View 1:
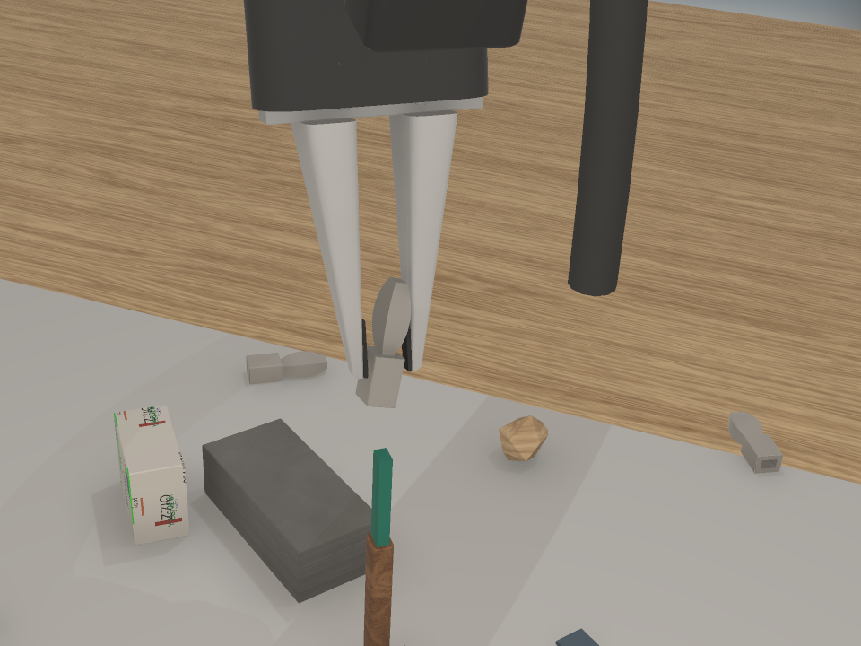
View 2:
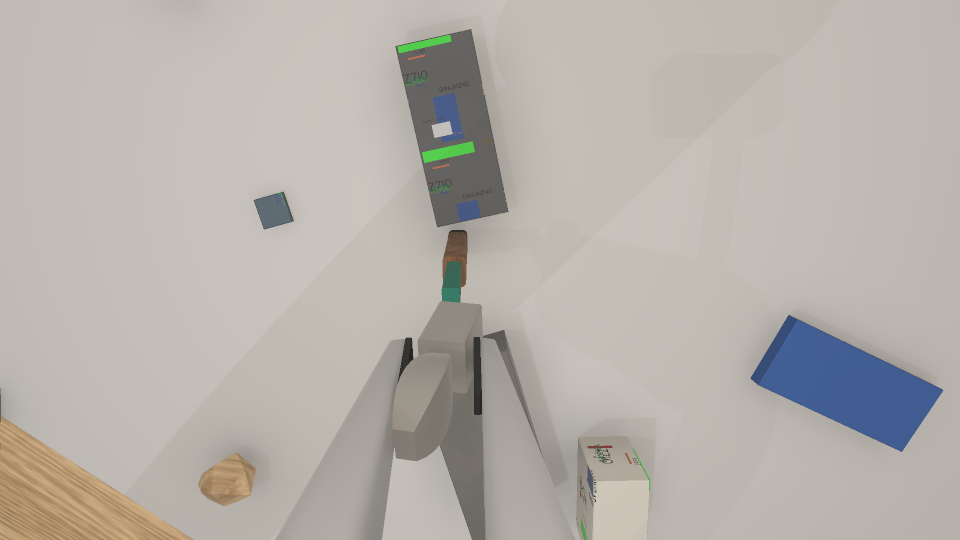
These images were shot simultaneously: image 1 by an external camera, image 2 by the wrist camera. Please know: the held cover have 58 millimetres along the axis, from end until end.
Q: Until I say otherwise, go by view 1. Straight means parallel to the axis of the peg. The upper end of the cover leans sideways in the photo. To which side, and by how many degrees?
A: Right, 8.6°
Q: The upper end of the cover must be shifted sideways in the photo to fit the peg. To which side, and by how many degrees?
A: Left, 8.6°
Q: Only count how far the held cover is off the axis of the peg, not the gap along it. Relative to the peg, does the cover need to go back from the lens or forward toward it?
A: Back from the lens, 1.5 mm.
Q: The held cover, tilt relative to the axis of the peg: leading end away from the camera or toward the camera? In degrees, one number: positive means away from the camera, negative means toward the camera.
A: -17.5
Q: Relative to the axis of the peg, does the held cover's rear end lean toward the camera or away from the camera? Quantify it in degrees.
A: away, 17.5°
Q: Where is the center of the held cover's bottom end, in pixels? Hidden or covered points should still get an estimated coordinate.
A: [375, 401]
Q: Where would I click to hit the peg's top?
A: [383, 455]
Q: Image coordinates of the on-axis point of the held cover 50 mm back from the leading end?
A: [395, 296]
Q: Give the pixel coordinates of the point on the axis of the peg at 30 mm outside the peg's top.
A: [384, 402]
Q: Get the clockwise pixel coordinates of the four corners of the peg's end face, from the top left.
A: [373, 449], [386, 447], [393, 460], [379, 462]
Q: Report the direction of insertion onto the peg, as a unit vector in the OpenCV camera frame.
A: [-0.05, 0.86, 0.50]
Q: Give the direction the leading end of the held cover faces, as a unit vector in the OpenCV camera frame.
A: [-0.19, 0.96, 0.21]
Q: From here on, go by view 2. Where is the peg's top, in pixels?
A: [450, 301]
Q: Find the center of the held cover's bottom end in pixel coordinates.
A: [461, 326]
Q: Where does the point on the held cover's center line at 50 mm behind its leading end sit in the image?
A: [414, 425]
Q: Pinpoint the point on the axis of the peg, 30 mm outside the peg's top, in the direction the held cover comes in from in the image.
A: [447, 324]
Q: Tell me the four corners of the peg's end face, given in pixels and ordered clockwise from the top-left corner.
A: [441, 288], [459, 287], [459, 314], [442, 314]
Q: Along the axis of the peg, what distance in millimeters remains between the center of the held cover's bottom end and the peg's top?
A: 31.9 mm
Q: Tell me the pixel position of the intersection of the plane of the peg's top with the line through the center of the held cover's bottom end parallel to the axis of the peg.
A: [462, 301]
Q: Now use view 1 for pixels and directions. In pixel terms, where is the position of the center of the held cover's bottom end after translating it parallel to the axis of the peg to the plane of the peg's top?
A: [373, 456]
